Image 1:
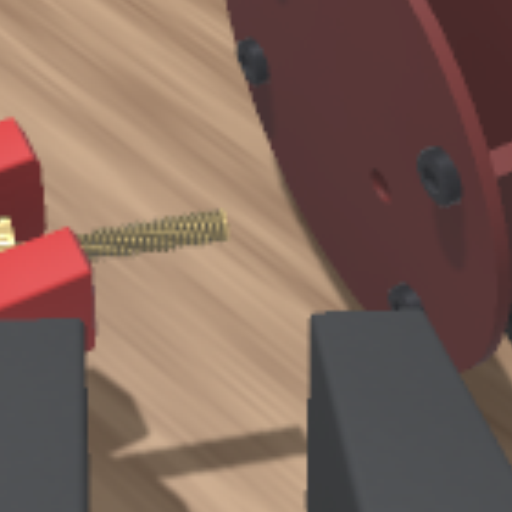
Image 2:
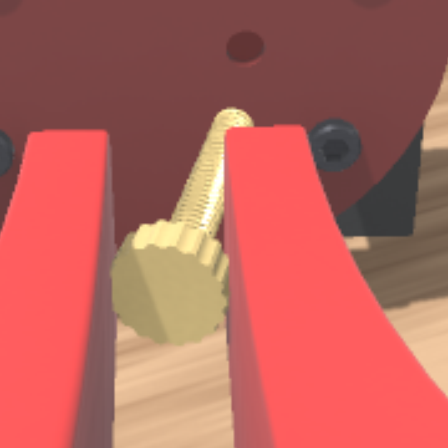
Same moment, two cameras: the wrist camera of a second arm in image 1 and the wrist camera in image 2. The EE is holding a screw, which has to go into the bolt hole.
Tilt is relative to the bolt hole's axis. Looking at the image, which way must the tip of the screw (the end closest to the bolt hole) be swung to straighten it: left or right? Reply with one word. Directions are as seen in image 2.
left
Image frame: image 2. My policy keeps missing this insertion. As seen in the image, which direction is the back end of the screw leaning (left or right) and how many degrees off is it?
Left, 14 degrees
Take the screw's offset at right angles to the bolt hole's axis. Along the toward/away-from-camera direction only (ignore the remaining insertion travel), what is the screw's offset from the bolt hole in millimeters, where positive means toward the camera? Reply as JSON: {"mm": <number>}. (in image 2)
{"mm": 1.3}
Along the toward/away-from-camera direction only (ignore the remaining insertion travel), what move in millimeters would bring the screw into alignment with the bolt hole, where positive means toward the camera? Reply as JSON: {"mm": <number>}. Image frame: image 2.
{"mm": -1.3}
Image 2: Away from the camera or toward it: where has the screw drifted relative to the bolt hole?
Toward it
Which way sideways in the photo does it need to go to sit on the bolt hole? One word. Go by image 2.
right
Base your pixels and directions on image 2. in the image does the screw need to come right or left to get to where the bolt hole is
right
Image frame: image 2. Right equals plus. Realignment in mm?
2.2 mm
